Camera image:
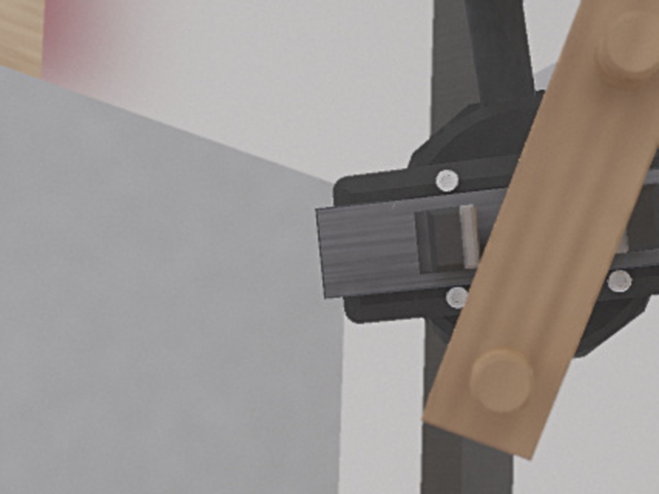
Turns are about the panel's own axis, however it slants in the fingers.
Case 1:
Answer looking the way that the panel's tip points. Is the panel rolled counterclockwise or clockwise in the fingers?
Counterclockwise

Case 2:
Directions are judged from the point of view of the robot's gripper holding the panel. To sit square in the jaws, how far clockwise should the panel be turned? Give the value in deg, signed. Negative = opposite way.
26
